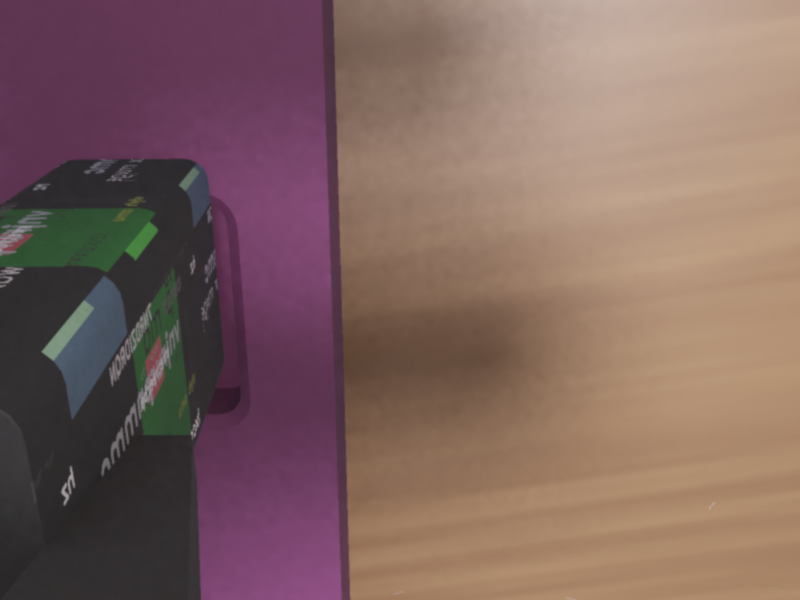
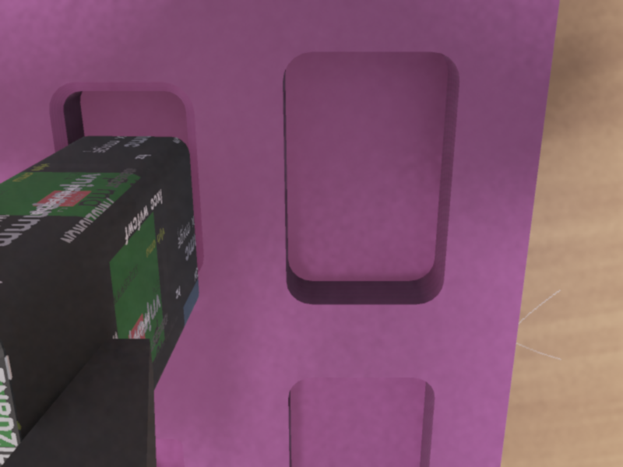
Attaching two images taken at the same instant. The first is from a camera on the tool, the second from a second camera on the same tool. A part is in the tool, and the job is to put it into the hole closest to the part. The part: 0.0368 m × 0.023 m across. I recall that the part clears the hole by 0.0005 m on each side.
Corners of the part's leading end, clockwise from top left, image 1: (50, 159), (206, 158), (225, 376), (85, 379)
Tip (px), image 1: (143, 274)
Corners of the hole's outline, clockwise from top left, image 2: (56, 92), (182, 92), (195, 272), (82, 272)
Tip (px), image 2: (138, 225)
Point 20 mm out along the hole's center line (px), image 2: (99, 221)
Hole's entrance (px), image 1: (158, 317)
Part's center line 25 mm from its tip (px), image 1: (96, 340)
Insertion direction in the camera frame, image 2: [0.00, -0.36, 0.93]
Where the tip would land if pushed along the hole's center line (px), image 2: (139, 223)
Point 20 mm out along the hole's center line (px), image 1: (119, 371)

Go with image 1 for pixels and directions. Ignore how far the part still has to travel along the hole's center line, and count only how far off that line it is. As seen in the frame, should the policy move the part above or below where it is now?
Below

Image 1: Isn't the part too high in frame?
Yes

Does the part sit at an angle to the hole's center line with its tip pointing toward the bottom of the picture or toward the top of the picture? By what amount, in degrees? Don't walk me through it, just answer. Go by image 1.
1° up
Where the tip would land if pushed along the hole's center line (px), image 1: (144, 272)
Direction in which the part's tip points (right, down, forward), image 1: [-0.04, -0.38, 0.93]
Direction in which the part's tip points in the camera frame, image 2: [0.04, -0.35, 0.94]
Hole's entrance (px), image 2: (129, 187)

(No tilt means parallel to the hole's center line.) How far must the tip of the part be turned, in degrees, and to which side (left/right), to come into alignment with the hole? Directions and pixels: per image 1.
2 degrees, right

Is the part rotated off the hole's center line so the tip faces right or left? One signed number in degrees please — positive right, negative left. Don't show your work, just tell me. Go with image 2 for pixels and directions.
2
